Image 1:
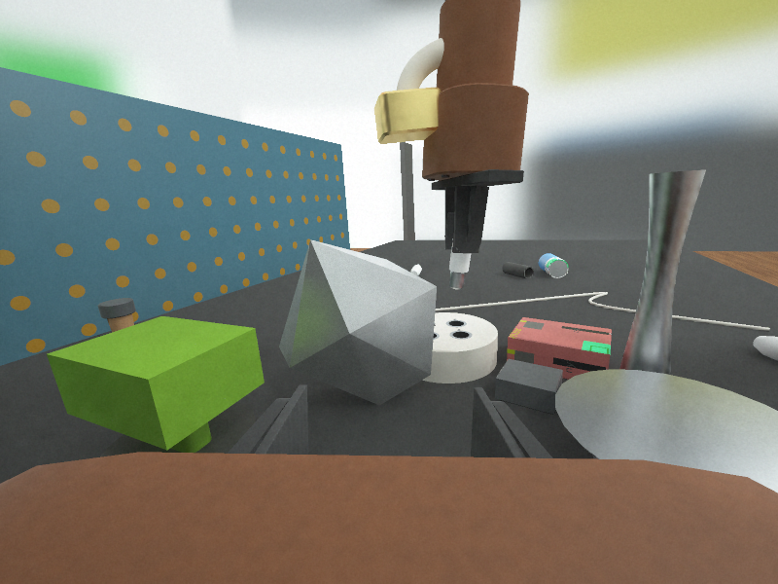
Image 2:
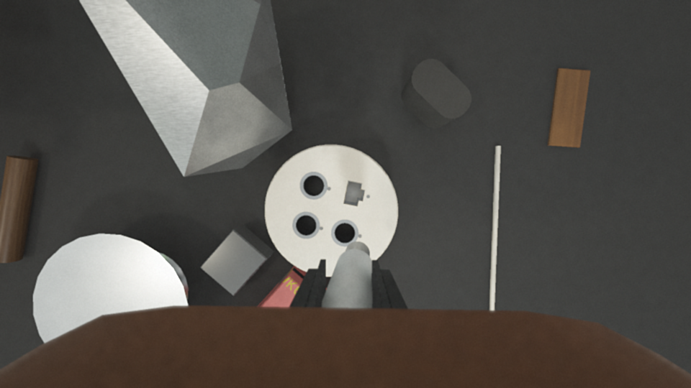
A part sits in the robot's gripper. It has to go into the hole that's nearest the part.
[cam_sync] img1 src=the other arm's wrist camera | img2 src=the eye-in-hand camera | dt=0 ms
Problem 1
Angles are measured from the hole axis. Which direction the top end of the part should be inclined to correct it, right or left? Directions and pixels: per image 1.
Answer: It should be inclined to the left.
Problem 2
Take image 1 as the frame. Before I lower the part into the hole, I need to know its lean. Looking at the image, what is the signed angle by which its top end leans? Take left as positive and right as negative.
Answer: -8°
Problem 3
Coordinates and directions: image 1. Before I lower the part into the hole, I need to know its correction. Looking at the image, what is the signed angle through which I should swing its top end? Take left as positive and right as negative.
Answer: 8°
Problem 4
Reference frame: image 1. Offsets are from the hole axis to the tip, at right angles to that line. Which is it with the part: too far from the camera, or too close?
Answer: Too far from the camera, 7 mm.
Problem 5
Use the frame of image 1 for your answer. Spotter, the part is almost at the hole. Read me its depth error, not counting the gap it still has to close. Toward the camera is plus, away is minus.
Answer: -7 mm
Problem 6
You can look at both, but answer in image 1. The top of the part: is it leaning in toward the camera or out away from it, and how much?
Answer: In toward the camera, 4 degrees
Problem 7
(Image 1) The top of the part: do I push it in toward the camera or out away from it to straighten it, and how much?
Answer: Out away from the camera, 4 degrees
